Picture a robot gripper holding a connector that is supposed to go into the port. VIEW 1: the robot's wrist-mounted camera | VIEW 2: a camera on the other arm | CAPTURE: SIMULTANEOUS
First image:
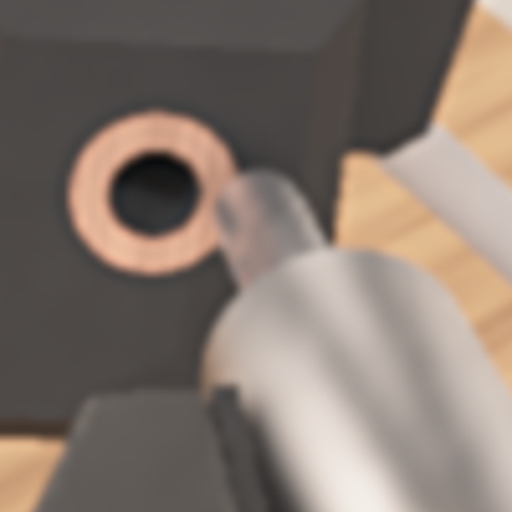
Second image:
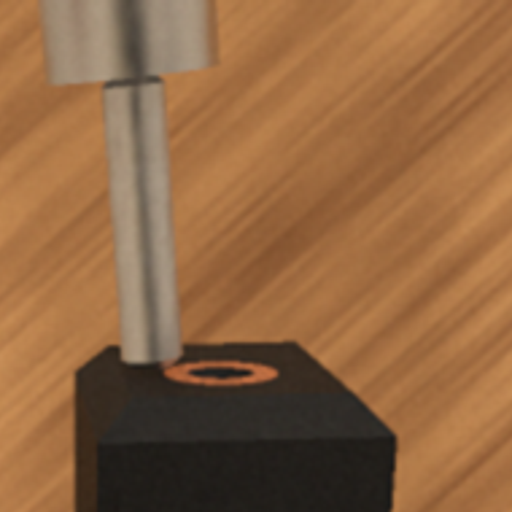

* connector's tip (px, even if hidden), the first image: (254, 208)
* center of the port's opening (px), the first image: (154, 193)
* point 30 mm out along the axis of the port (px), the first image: (207, 500)
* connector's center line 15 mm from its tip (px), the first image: (321, 344)
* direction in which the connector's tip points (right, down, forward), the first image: [-0.08, -0.46, 0.88]
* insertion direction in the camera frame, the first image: [0.01, -0.47, 0.88]
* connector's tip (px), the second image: (152, 364)
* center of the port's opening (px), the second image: (220, 373)
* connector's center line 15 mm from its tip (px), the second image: (135, 125)
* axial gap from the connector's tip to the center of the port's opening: 0.6 mm
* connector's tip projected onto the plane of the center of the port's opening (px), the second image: (152, 374)
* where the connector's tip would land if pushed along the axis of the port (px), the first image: (253, 203)
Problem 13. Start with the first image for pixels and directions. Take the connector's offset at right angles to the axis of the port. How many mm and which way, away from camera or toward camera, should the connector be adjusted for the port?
1.5 mm toward the camera.
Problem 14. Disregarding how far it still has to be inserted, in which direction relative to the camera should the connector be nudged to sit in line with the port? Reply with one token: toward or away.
toward
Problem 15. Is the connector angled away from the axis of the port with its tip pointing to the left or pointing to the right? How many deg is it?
5° left
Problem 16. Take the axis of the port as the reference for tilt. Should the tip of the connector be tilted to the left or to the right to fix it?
The tip should be tilted to the right.
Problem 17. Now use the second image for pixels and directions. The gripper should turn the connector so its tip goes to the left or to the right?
So the tip goes to the left.
